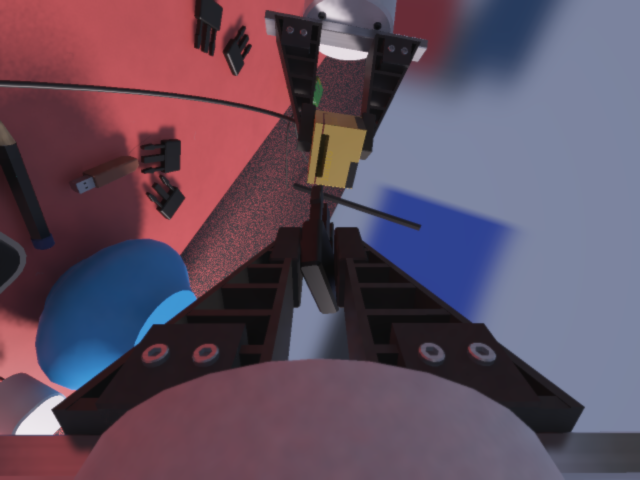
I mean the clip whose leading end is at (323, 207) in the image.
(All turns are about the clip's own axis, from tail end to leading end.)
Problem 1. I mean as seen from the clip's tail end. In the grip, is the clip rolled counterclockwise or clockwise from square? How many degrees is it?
Counterclockwise, 14 degrees
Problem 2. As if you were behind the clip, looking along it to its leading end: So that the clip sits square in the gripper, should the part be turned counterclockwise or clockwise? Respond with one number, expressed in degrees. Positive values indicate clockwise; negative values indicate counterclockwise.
14
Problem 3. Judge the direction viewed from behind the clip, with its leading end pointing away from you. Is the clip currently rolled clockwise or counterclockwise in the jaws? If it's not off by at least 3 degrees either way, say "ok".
Counterclockwise
